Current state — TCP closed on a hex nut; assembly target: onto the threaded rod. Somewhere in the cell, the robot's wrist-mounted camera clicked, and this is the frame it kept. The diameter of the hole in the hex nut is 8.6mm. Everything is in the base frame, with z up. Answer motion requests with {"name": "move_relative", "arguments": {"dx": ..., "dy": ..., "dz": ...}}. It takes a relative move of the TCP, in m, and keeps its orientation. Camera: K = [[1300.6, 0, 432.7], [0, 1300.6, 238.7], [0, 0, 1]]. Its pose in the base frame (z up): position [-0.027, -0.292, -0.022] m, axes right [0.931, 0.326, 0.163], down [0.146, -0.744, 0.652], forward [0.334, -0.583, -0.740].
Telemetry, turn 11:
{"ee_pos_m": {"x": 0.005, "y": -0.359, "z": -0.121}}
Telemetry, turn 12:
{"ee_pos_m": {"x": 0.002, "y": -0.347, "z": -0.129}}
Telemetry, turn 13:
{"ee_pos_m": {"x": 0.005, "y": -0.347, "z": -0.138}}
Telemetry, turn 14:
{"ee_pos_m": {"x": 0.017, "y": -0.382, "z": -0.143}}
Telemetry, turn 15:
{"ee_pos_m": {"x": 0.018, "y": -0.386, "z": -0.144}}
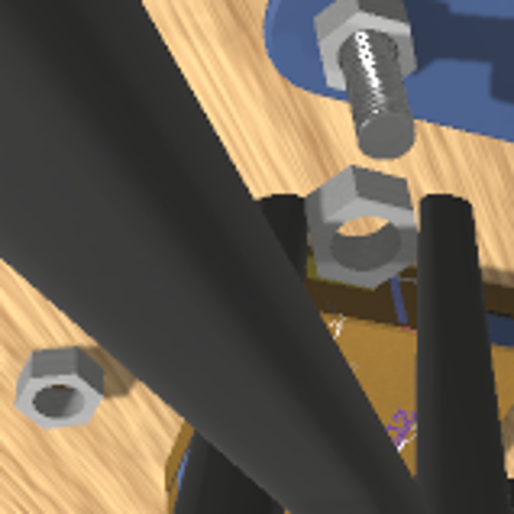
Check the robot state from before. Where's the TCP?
{"x": 0.018, "y": -0.386, "z": -0.144}
